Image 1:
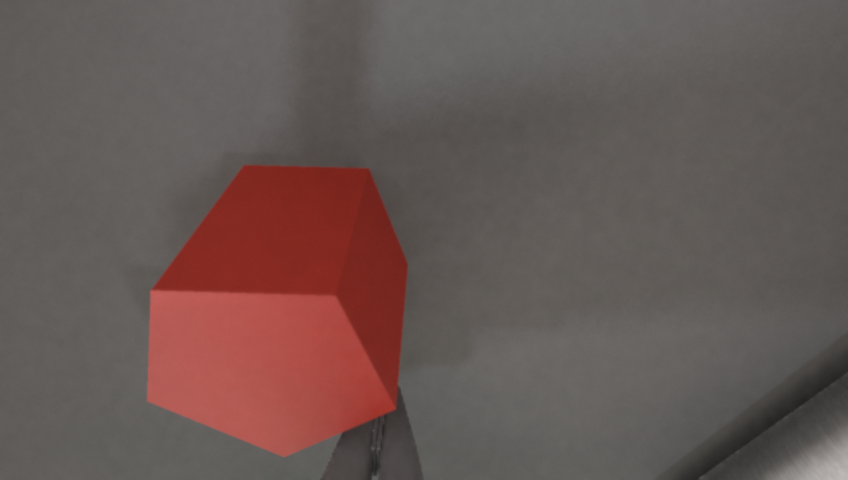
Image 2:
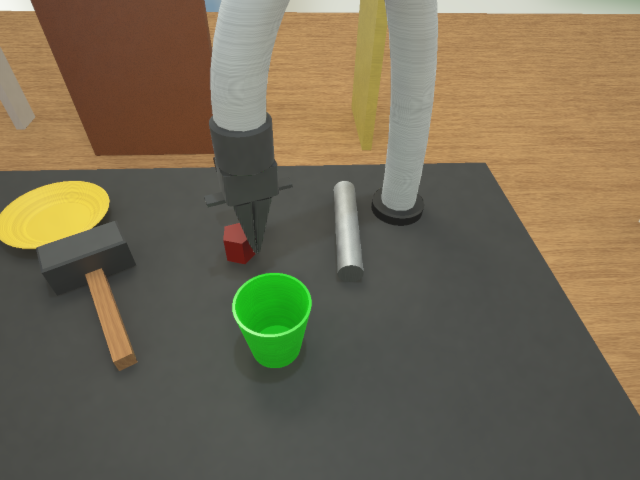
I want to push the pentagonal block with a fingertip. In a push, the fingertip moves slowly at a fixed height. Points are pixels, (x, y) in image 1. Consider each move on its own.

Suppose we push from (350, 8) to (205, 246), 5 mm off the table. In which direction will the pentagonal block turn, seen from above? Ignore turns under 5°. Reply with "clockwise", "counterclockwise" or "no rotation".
counterclockwise

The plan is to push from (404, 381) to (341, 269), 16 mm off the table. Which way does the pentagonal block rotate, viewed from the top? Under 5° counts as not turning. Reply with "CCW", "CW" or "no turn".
CCW
